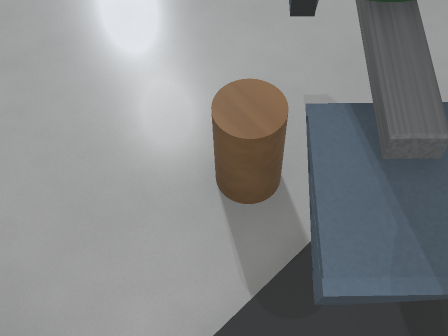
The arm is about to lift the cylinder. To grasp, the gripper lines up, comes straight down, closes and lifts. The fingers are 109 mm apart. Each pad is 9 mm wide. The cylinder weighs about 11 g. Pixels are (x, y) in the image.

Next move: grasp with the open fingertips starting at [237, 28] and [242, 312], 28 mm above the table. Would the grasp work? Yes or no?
Yes
